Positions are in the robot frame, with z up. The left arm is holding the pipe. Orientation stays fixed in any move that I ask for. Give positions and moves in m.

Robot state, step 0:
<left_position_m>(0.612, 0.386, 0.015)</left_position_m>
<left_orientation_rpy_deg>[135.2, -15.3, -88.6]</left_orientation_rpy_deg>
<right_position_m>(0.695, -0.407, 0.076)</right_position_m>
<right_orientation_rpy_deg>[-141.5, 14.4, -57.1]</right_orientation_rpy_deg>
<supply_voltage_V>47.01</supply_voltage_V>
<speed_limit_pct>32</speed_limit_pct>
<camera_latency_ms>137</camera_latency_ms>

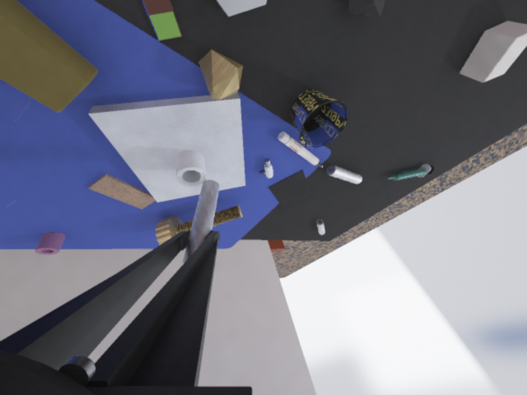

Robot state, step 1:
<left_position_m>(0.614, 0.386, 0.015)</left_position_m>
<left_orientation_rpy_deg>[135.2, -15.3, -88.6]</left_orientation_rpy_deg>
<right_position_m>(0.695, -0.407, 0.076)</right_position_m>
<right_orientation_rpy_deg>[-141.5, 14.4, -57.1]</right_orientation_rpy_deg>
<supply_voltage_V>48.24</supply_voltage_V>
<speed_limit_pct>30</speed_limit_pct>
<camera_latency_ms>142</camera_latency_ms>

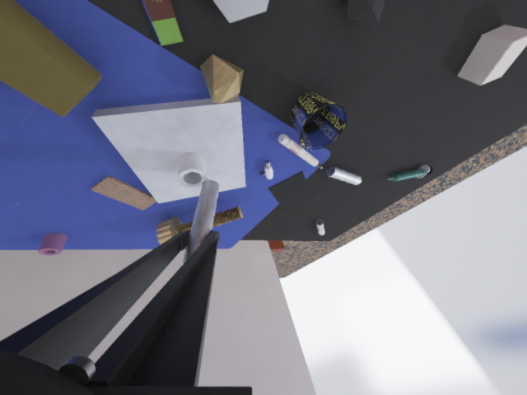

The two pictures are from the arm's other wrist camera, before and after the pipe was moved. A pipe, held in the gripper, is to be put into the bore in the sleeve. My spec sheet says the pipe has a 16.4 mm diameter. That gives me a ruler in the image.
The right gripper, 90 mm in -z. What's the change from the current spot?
(0.000, 0.000, -0.090)
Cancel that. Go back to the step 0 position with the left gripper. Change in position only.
(-0.002, 0.000, 0.000)
